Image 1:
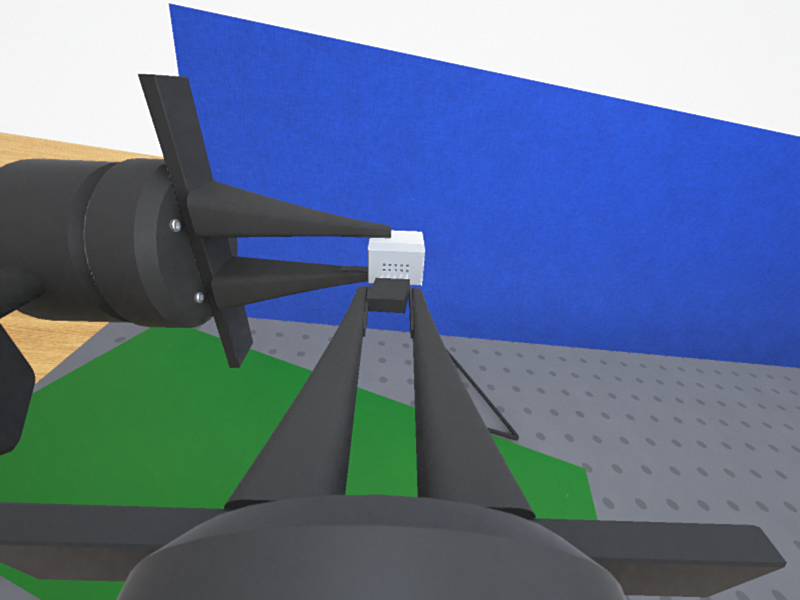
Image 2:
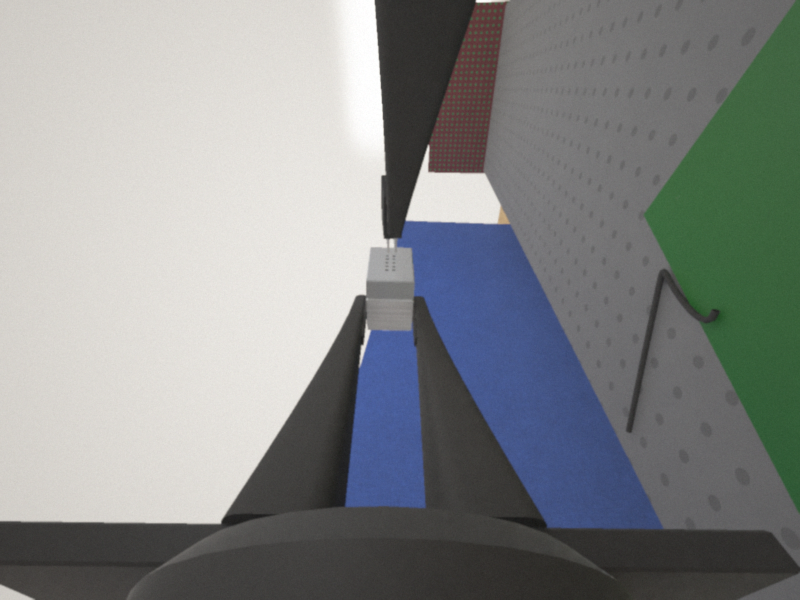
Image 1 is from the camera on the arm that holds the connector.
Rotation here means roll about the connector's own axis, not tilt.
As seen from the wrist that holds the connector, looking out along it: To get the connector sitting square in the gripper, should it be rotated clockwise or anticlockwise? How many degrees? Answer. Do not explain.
5 deg clockwise
